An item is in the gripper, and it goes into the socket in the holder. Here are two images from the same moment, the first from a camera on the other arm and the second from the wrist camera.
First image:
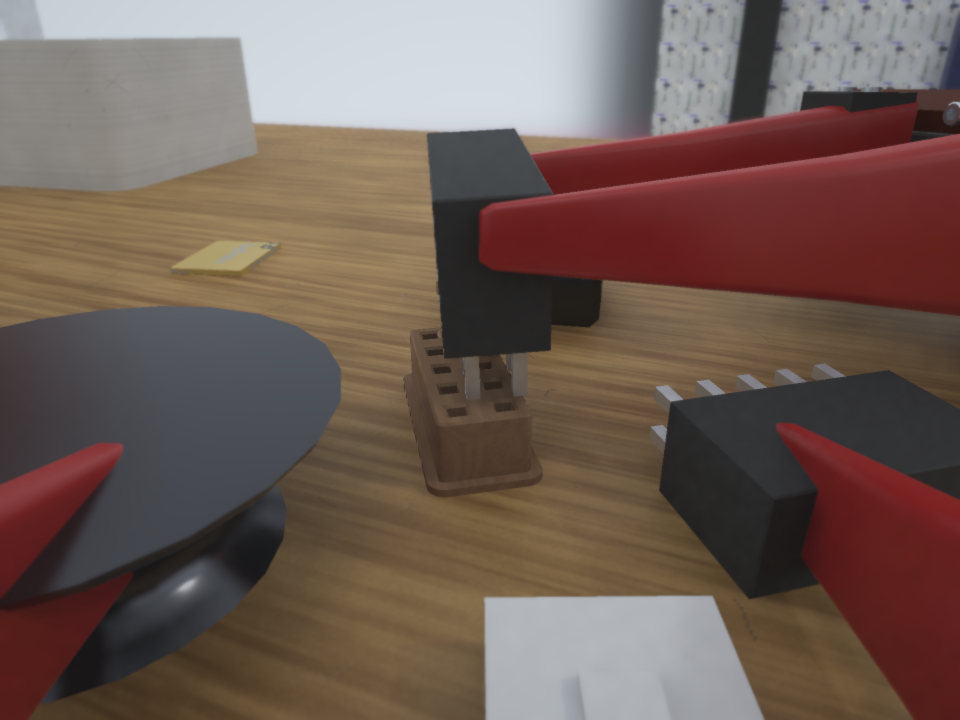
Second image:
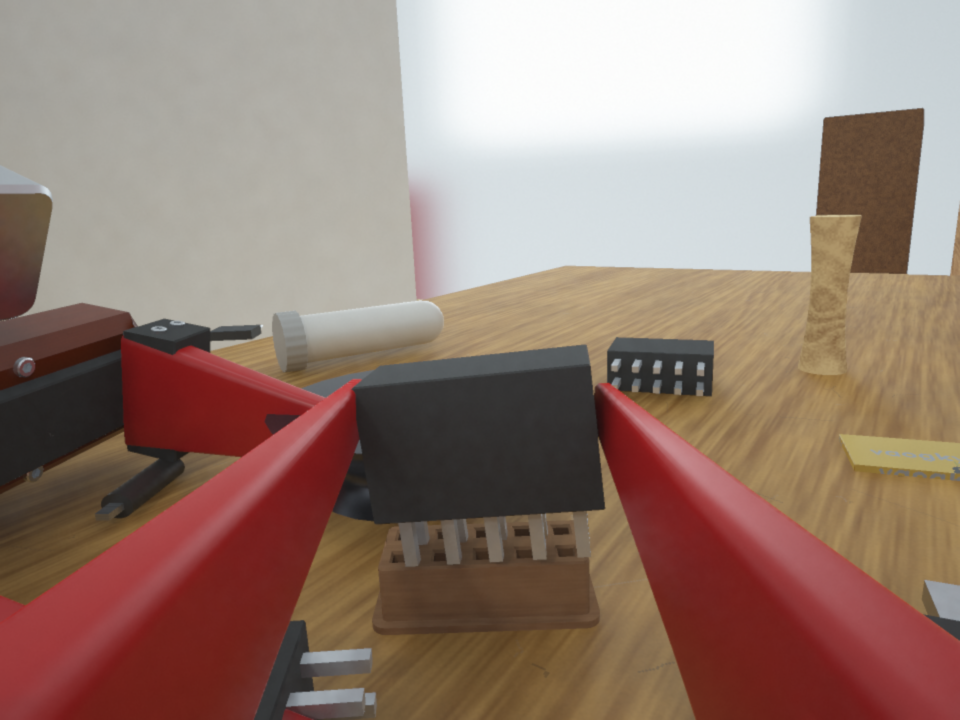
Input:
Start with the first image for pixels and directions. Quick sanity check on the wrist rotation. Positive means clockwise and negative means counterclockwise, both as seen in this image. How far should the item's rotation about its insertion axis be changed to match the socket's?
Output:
-7°
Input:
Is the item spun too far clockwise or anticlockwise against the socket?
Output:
clockwise
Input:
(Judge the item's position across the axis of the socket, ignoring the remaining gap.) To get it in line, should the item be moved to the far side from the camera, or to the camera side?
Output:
To the camera side, 4.1 mm.
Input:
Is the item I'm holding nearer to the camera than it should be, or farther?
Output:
It's farther than it should be.
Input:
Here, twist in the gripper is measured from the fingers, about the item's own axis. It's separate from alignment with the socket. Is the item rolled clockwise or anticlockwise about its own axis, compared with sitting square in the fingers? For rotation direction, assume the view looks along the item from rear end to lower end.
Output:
Clockwise
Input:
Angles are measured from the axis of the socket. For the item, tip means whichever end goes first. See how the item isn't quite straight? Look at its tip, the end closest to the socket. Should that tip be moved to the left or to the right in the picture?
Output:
Left
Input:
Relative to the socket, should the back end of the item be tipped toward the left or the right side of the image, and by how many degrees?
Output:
Toward the right side, 2 degrees
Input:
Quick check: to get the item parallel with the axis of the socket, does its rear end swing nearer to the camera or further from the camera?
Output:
Further
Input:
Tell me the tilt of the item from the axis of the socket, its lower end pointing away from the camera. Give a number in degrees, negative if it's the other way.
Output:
6
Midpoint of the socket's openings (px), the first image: (463, 366)
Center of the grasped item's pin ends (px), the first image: (487, 347)
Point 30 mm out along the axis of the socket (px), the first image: (460, 206)
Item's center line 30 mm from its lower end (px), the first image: (481, 194)
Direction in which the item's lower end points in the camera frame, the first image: [0.04, 0.85, 0.52]
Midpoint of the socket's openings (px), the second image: (483, 542)
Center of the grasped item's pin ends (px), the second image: (499, 547)
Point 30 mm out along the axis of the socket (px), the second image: (476, 399)
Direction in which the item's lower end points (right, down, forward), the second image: [0.13, 0.97, 0.18]
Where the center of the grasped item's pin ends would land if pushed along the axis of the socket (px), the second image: (499, 556)
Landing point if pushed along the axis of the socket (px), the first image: (487, 356)
